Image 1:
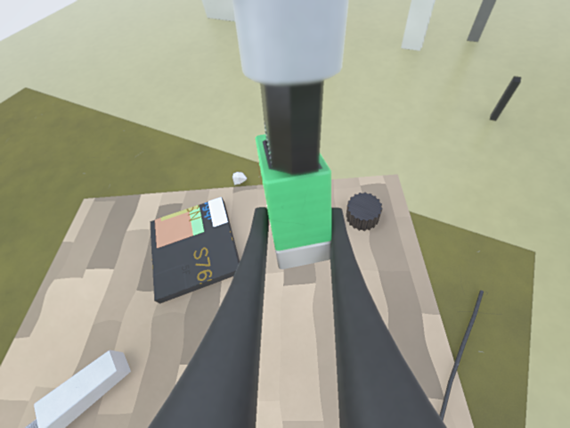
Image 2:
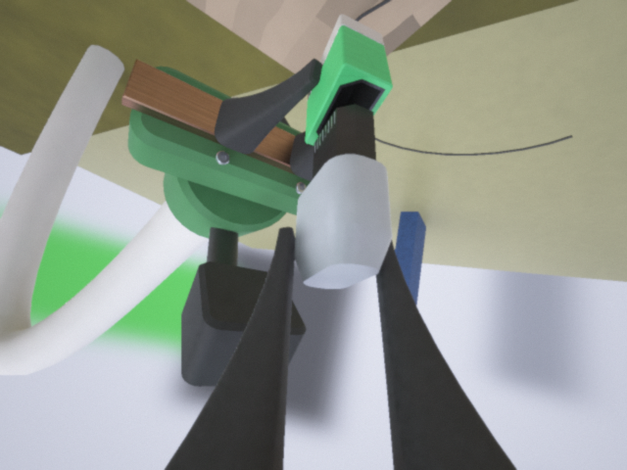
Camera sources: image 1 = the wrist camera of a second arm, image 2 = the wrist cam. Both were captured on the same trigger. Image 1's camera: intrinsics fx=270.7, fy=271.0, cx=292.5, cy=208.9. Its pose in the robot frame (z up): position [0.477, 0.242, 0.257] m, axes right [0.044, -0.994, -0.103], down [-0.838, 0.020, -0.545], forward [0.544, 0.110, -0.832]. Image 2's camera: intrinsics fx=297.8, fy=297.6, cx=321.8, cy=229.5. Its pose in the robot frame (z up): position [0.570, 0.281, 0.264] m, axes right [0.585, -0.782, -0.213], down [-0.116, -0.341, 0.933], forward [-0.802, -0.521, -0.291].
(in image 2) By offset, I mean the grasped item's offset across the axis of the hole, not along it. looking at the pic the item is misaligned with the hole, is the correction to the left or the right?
to the right
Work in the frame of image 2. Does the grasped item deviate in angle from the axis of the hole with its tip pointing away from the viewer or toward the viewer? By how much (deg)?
Toward, 8°
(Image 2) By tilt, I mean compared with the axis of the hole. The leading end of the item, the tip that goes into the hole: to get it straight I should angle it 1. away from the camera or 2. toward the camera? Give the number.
1
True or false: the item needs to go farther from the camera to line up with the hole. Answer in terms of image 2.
False
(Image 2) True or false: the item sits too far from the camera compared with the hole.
True
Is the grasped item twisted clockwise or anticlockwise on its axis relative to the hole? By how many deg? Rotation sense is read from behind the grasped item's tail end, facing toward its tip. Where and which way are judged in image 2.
Clockwise, 1°
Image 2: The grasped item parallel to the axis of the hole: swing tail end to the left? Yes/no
No
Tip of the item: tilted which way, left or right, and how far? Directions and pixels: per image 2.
2° to the right
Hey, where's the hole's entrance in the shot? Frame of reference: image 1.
[287, 150]
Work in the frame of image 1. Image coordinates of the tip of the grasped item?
[288, 147]
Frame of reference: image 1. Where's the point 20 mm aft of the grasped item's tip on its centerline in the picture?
[283, 29]
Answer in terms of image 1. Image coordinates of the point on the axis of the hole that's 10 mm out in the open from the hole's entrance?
[282, 101]
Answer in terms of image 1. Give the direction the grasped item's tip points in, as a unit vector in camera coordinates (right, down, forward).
[0.02, 0.71, 0.70]
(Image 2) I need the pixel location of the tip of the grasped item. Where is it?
[339, 131]
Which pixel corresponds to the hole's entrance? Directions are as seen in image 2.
[345, 117]
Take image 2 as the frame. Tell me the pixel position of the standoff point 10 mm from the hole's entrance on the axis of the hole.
[346, 145]
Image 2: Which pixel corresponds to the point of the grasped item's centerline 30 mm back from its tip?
[338, 243]
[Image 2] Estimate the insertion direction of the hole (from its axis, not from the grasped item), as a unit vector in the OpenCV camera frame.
[0.00, -0.84, 0.54]
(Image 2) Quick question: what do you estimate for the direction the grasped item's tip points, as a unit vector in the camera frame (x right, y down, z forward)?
[0.03, -0.91, 0.42]
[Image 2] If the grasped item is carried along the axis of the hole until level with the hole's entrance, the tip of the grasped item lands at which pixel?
[338, 126]
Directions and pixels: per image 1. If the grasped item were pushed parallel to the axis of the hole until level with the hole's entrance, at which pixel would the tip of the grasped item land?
[289, 156]
